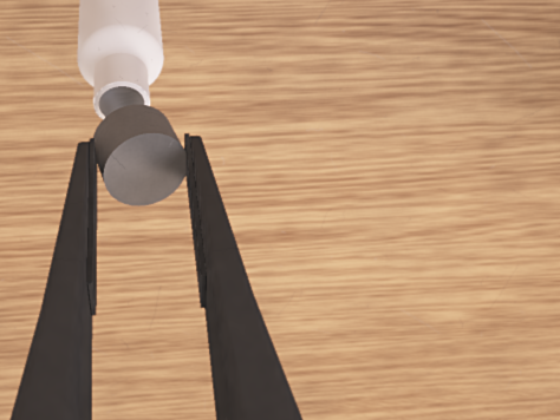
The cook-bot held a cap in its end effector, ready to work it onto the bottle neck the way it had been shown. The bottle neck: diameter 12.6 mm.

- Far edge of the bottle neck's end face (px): [122, 125]
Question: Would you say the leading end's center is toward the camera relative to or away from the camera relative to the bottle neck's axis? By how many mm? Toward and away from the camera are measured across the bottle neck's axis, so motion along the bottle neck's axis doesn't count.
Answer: 0.1 mm away
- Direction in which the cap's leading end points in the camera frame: [-0.29, -0.48, 0.83]
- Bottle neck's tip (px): [121, 104]
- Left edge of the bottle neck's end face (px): [93, 105]
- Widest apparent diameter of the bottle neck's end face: 56 px
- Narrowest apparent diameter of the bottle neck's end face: 43 px
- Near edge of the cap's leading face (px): [129, 104]
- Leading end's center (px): [132, 139]
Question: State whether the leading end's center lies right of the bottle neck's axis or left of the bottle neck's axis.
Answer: Right
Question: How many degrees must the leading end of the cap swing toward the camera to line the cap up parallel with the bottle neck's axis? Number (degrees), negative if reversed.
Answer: +9
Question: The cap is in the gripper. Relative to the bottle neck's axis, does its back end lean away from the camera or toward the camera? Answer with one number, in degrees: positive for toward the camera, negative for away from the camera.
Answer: +9
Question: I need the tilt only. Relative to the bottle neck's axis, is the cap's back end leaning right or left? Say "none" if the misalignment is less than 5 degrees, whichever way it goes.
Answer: Right
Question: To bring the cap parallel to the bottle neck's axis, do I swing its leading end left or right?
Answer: Right
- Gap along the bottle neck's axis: 12.0 mm
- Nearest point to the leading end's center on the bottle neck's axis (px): [122, 139]
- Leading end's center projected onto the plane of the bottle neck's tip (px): [130, 104]
